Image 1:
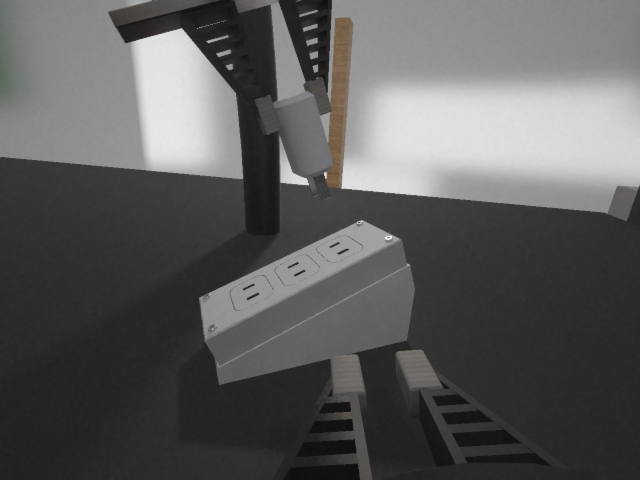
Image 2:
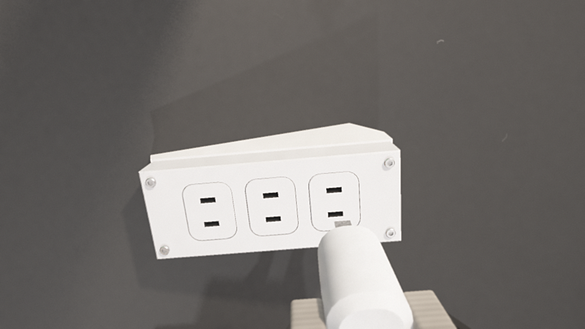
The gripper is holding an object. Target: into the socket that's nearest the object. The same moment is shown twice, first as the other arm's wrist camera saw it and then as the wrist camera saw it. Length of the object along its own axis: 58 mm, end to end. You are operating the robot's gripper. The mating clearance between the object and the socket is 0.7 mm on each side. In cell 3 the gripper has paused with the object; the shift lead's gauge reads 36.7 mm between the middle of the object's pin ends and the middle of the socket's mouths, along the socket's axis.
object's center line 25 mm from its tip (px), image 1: (309, 157)

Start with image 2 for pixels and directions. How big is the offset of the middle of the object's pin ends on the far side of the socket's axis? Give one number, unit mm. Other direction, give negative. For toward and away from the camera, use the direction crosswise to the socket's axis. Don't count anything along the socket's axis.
-0.3
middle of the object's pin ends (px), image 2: (342, 236)
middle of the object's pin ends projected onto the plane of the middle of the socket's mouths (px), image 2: (333, 201)
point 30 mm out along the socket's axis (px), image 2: (342, 229)
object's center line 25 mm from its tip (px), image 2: (352, 272)
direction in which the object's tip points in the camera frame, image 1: [0.29, 0.86, 0.42]
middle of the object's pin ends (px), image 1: (321, 197)
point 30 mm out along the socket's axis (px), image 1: (325, 206)
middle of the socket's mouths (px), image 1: (338, 248)
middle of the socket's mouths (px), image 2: (334, 202)
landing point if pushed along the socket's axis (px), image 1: (337, 248)
